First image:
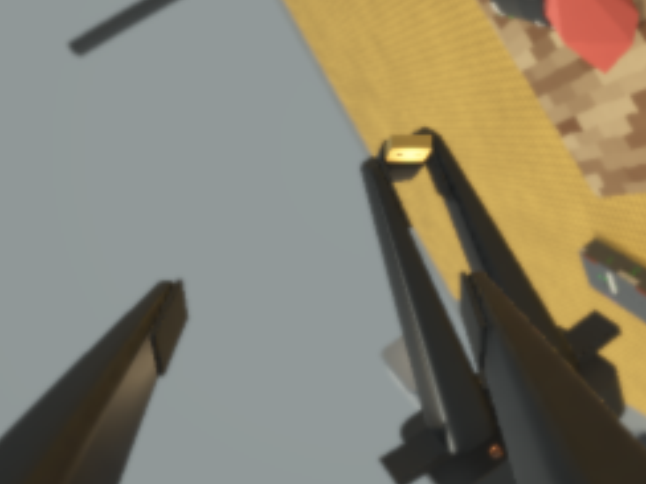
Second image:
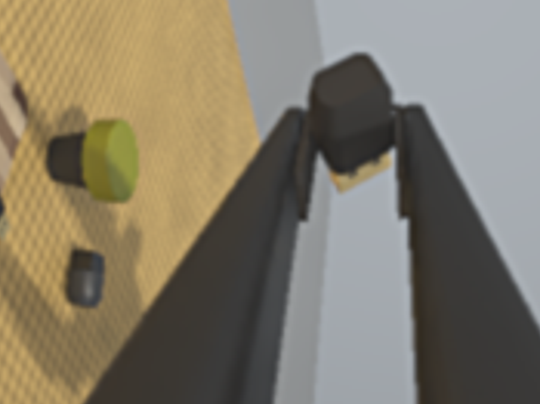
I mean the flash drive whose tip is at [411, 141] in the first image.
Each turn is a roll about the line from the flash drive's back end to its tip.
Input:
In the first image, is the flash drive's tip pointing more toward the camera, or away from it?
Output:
toward

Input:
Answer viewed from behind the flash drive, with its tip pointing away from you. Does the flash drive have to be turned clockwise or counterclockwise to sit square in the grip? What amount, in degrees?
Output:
clockwise, 29°

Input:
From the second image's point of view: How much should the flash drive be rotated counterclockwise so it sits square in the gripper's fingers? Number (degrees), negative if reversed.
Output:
-29

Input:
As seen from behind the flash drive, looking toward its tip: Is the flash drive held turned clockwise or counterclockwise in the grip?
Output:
counterclockwise

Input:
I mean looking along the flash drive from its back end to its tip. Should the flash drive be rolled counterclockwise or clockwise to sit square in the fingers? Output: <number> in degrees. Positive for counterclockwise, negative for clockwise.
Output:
-29
